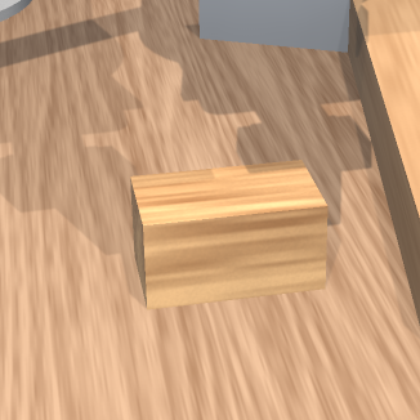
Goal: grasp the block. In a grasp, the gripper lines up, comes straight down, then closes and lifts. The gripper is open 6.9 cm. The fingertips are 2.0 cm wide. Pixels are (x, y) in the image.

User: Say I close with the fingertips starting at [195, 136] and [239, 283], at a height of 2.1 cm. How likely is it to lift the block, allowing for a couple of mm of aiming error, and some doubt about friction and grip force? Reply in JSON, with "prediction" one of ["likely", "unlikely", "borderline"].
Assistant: {"prediction": "borderline"}
